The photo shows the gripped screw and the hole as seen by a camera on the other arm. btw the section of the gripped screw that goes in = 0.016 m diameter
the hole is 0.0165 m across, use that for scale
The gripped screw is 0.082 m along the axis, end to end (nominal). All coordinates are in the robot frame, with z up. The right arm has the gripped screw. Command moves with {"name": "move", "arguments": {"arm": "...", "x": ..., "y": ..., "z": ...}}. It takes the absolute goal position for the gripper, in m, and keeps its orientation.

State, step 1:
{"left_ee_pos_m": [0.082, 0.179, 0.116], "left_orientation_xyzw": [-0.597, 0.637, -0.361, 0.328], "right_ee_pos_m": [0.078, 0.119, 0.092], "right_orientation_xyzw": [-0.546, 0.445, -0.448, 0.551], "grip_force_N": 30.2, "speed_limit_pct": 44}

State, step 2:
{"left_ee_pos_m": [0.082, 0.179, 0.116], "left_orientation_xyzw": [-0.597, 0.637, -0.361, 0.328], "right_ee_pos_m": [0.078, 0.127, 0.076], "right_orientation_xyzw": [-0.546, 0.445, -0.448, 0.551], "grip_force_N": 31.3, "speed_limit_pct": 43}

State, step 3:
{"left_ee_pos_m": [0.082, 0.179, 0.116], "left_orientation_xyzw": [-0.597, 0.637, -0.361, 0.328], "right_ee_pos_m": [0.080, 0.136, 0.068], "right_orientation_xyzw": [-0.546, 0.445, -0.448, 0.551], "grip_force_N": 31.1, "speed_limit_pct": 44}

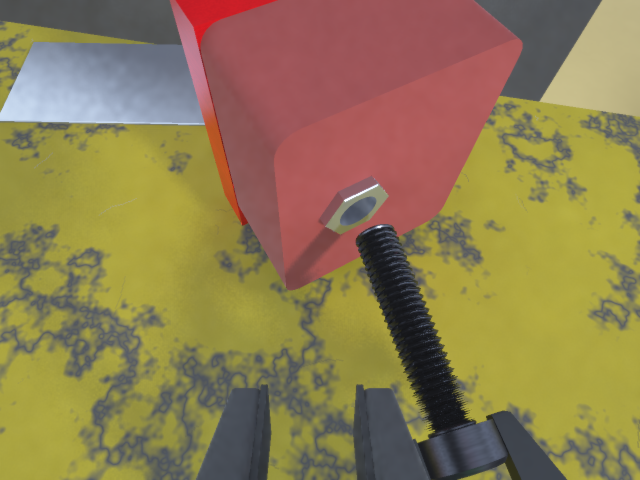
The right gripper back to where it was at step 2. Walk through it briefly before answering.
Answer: Now at [0.080, 0.136, 0.068]
Move by [-0.002, -0.009, 0.008]
x: 0.080 - 0.002 = 0.078
y: 0.136 - 0.009 = 0.127
z: 0.068 + 0.008 = 0.076
Answer: {"name": "move", "arguments": {"arm": "right", "x": 0.078, "y": 0.127, "z": 0.076}}
